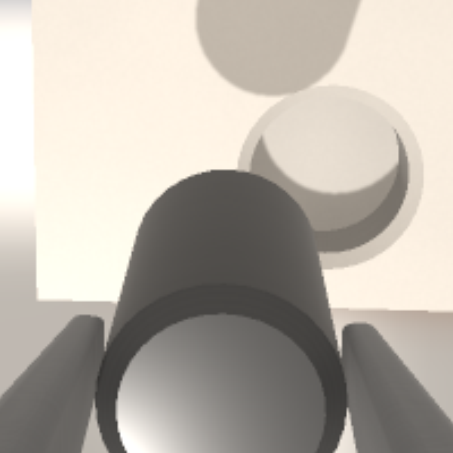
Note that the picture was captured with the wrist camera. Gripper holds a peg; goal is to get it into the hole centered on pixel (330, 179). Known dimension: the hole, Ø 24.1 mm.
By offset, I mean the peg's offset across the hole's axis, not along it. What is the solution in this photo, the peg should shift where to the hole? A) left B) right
B
